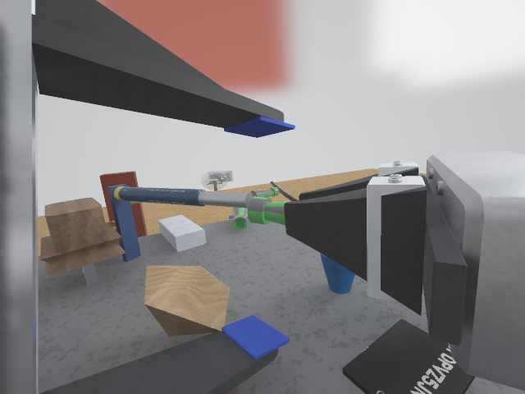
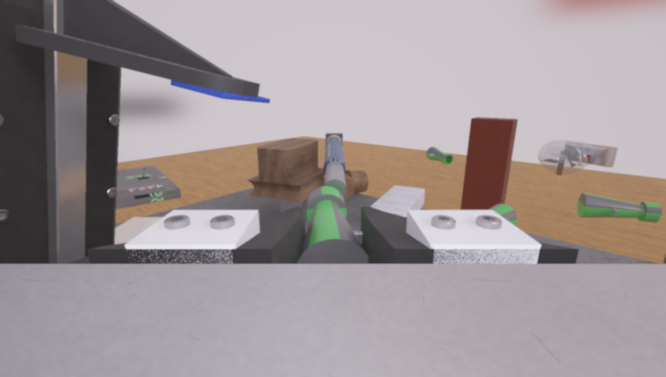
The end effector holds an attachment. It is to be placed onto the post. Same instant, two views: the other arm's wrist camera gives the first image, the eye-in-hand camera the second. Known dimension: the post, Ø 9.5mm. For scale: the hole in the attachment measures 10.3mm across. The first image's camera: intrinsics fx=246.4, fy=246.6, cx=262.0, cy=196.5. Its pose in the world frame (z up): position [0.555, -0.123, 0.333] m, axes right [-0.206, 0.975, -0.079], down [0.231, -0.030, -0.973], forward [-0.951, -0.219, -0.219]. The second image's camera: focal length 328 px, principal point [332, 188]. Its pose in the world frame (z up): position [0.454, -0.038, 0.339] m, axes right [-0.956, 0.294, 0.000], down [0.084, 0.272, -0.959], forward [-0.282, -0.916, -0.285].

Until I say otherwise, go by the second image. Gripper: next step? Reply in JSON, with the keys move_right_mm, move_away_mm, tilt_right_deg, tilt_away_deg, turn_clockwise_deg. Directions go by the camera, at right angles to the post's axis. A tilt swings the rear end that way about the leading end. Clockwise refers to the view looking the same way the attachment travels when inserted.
{"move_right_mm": 3.8, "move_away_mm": -4.5, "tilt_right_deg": -4, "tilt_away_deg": -3, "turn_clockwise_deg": 0}
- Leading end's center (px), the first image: [253, 209]
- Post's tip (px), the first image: [249, 200]
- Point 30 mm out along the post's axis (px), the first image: [295, 202]
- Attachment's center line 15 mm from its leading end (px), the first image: [277, 212]
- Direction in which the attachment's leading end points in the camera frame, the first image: [-0.91, -0.08, 0.42]
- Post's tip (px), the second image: [334, 190]
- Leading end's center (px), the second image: [325, 203]
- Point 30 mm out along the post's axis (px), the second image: [335, 216]
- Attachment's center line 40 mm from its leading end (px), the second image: [331, 255]
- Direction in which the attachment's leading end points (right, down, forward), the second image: [-0.07, -0.34, 0.94]
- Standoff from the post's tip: 4.6 mm
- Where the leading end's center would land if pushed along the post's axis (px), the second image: [325, 200]
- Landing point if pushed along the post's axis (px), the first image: [246, 209]
